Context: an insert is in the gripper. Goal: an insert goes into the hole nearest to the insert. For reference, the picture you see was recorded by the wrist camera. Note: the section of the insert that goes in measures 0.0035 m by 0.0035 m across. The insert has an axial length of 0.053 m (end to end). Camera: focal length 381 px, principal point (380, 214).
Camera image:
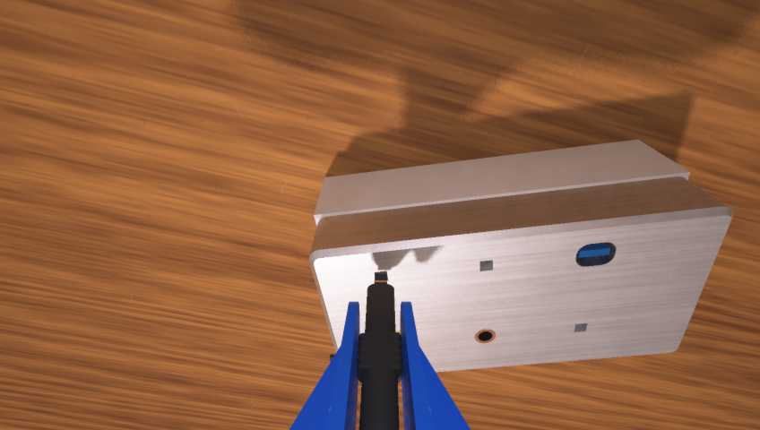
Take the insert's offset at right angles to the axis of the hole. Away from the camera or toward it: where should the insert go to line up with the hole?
Away from it
